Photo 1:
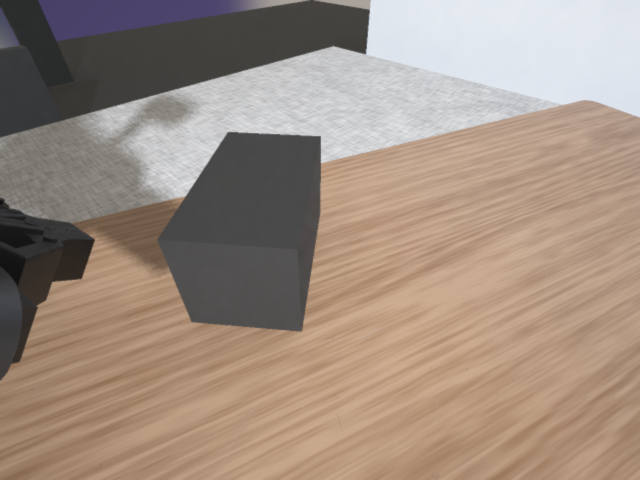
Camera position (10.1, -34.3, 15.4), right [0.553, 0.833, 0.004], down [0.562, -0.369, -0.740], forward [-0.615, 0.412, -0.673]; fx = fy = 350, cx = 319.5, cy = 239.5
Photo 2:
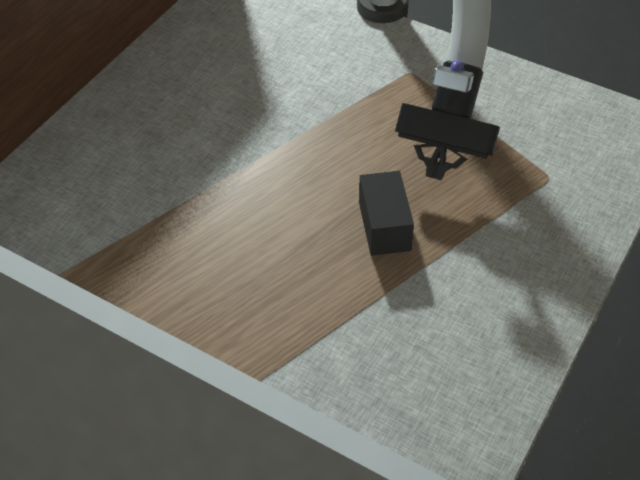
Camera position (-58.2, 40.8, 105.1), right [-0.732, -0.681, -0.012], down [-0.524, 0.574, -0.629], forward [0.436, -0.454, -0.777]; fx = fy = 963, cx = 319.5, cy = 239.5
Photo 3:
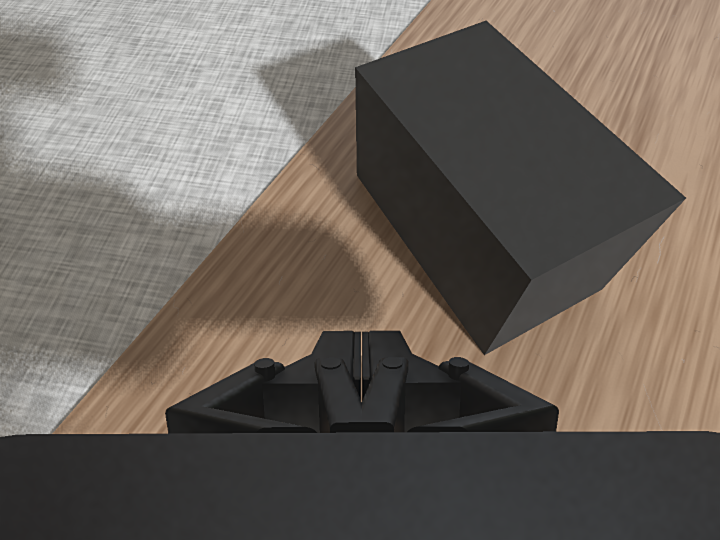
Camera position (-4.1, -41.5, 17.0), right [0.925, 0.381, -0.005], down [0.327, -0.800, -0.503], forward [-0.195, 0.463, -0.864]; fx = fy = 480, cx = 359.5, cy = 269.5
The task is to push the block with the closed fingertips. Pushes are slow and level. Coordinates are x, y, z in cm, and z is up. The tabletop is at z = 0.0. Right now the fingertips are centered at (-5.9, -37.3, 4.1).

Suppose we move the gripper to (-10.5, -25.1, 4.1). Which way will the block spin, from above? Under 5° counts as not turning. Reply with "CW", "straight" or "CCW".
CW

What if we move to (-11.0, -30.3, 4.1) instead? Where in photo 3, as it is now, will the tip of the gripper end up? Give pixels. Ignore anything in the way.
(306, 143)

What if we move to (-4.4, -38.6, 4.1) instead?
(393, 428)

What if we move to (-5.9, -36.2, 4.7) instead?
(376, 321)

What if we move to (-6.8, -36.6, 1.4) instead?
(343, 360)

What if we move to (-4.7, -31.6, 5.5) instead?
(467, 195)

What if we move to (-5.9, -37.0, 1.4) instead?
(365, 381)
